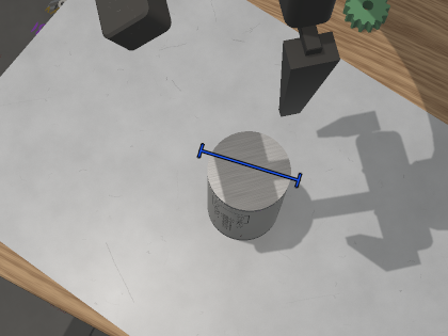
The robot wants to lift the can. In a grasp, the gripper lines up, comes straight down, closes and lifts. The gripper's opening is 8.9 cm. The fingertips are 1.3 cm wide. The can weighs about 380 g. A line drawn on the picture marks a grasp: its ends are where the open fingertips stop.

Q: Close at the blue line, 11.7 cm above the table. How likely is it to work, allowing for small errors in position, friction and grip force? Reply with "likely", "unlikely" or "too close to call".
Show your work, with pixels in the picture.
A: Open fingertips: [200, 150] and [298, 180]
Way in: clear.
Between the pads: nothing. They close 0.7 cm short of it.
Answer: unlikely
